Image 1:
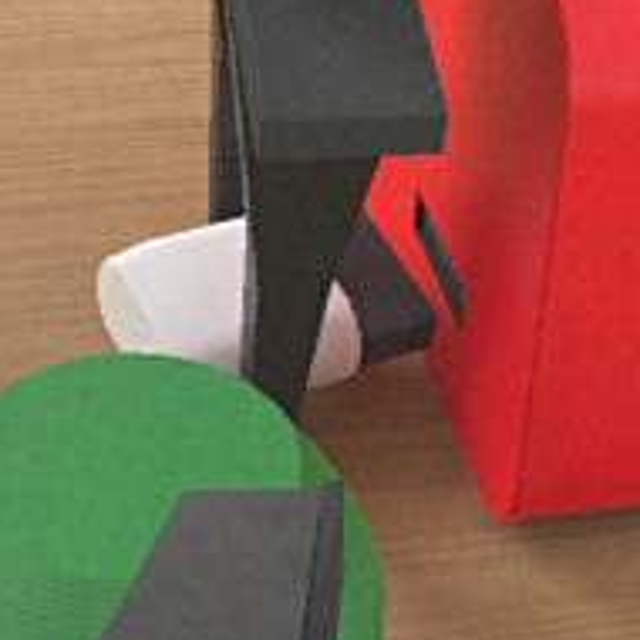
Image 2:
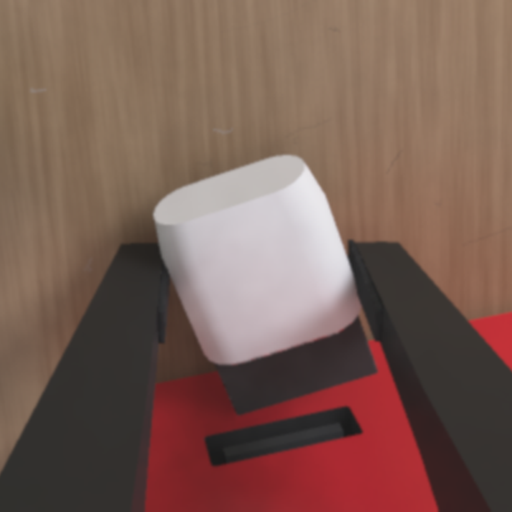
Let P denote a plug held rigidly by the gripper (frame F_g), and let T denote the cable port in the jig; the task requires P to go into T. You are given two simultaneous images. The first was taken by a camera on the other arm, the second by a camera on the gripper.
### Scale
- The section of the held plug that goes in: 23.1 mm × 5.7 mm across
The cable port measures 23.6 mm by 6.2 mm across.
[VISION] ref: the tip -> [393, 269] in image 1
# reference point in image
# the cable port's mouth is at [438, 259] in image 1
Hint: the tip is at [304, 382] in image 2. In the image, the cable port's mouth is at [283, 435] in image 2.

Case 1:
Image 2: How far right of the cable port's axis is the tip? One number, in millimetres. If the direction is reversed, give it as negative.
4
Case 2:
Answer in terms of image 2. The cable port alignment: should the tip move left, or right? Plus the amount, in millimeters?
left, 4 mm
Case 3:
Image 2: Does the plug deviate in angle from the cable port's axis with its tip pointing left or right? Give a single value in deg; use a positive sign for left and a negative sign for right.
-15
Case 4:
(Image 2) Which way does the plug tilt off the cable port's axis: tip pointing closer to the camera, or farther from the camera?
farther
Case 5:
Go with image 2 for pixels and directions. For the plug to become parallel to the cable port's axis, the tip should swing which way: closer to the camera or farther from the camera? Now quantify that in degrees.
closer, 5°
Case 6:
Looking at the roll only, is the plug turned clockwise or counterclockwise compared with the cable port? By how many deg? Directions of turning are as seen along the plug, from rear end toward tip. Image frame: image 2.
clockwise, 11°
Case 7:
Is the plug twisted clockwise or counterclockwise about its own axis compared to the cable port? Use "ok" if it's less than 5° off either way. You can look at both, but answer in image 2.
clockwise
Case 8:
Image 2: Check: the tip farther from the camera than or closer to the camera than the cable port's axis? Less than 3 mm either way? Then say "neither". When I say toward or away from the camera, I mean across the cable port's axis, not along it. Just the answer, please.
farther
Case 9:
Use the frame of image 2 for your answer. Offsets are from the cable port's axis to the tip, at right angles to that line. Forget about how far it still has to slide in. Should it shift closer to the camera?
Yes
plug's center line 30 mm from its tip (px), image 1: [182, 326]
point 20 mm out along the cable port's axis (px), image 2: [275, 318]
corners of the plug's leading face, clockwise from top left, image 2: [234, 390], [370, 348], [379, 374], [237, 417]
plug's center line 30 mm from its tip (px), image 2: [242, 225]
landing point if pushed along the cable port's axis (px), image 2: [306, 405]
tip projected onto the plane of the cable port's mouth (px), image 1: [424, 266]
